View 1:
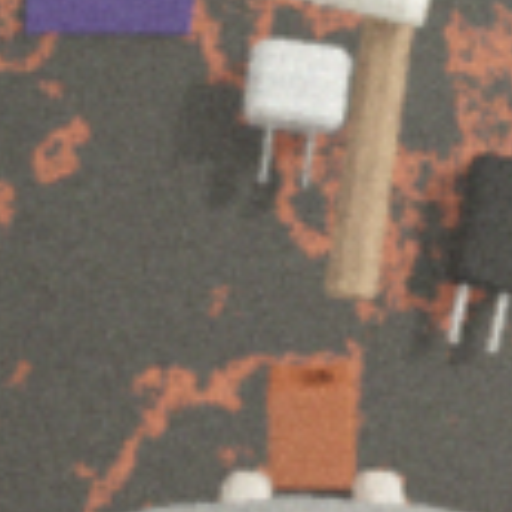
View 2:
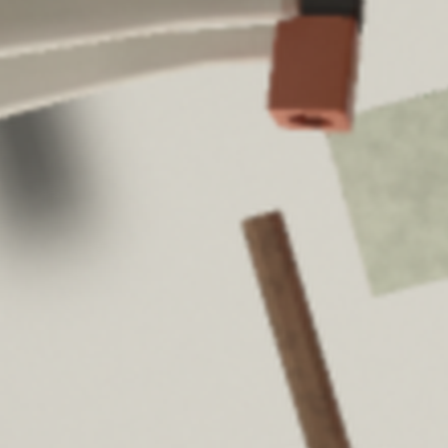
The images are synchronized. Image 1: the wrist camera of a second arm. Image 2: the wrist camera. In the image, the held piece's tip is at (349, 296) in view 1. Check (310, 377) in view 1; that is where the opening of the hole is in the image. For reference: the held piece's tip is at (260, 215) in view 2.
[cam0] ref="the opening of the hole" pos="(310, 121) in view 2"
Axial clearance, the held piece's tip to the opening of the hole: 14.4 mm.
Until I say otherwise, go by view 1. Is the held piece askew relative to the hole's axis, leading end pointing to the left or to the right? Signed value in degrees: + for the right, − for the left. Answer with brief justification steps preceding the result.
Leading end at (349, 296)
30 mm back along its center line: (378, 88)
If it were straight, that would be at (349, 80)
The difference has a component of 31.6 px to the right
At about 7.28 px/mm, that's 31.6 / 7.28 = 4.3 mm
Its rear end leans asin(4.3 / 30) = 8° that way, so its leading end points to the left
=> -8
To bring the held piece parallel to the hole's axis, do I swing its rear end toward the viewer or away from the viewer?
toward
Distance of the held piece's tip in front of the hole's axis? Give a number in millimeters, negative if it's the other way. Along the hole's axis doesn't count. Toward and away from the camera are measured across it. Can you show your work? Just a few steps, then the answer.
View 1: leading end at (349, 296), hole at (310, 377)
View 2: leading end at (260, 215), hole at (310, 121)
Let g be the gap along the axis, d the offset away from view 1's camera, and s the offset to the right in view 1
s ≈ 5.6 mm
In view 1 it looks 11.1 mm out along the axis: 0.94 g + 0.34 d - 0.01 s = 11.1
In view 2 it looks -6.2 mm across the axis (right is positive): 0.99 d + 0.16 s = -6.2
Solving: g = 14.5 mm, d = -7.2 mm
=> +7.2
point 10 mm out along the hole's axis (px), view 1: (309, 312)
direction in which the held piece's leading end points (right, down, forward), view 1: [-0.14, 0.99, -0.04]
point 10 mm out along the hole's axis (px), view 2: (303, 183)
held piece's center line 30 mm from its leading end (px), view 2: (313, 395)
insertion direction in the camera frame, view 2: [0.09, -1.00, 0.05]
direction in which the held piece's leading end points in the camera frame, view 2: [-0.28, -0.96, -0.08]
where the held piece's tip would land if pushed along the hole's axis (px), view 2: (270, 128)
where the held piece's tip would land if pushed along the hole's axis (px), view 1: (349, 394)
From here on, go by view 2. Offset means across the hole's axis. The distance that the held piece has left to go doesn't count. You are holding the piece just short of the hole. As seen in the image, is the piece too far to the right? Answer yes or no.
No
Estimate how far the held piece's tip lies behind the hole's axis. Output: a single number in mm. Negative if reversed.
+6.8
